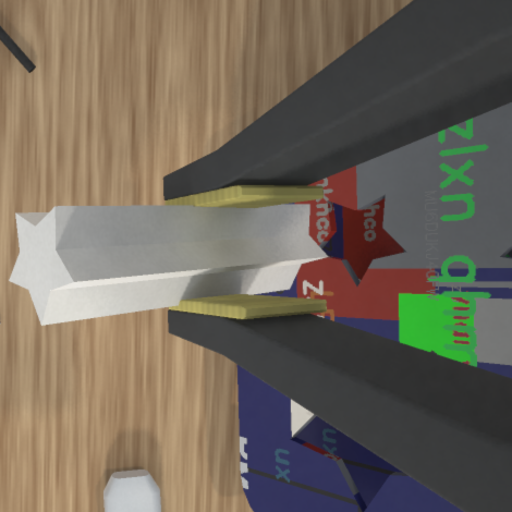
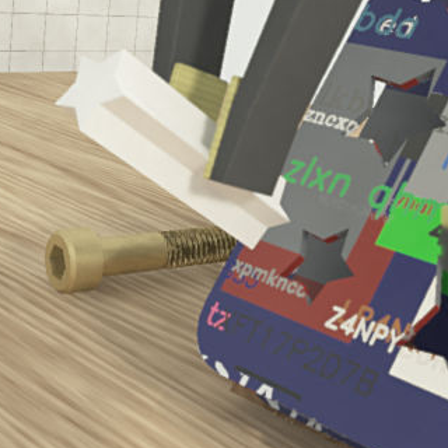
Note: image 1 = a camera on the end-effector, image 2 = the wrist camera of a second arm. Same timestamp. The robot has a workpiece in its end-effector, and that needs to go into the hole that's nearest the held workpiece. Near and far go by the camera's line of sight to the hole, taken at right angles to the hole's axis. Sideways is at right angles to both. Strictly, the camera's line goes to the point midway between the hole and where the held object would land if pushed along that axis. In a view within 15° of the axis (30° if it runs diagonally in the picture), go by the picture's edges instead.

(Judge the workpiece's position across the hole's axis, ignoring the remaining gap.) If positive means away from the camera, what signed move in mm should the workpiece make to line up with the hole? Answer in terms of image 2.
+1 mm
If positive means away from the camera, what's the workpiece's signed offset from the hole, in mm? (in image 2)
-1 mm
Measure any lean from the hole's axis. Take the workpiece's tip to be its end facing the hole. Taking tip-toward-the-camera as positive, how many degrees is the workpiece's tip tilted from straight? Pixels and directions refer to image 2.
-1.9 degrees
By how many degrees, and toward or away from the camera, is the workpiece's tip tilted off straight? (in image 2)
1.9 degrees, away from the camera.
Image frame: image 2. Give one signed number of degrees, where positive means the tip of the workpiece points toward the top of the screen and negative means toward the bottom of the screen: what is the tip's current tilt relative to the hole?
2.6
